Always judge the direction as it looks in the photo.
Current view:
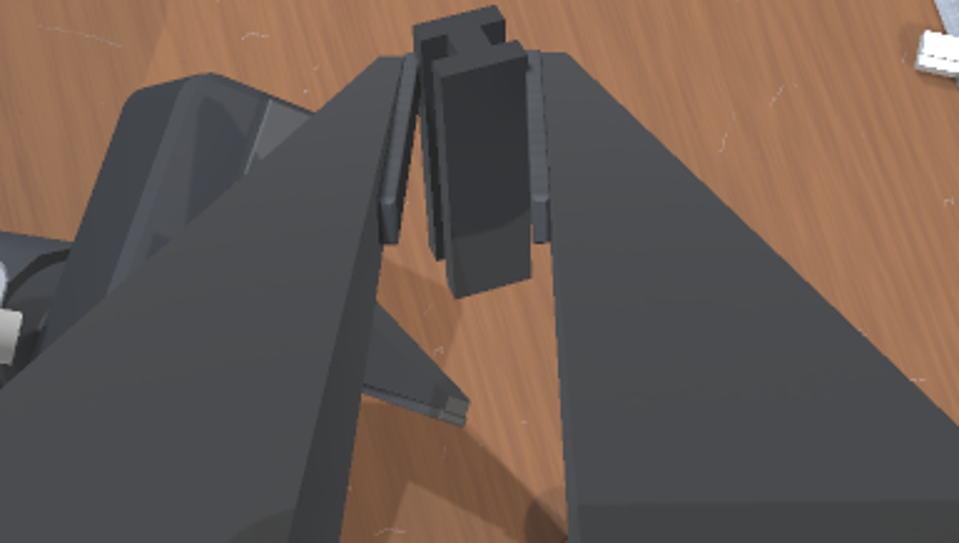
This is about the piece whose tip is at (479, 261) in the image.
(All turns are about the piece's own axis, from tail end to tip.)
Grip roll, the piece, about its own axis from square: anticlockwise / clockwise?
anticlockwise
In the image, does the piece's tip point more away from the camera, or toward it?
away
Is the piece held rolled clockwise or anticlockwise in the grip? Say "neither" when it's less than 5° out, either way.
anticlockwise
